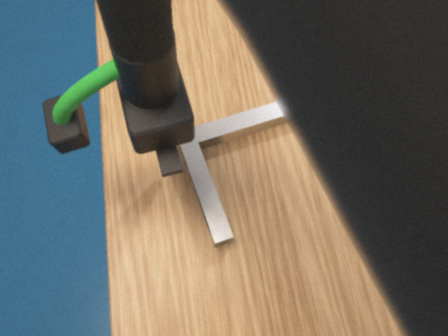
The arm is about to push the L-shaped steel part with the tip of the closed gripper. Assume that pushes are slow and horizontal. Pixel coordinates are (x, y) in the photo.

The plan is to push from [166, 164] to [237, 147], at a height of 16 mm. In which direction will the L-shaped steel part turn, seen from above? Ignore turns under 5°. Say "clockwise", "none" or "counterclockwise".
none
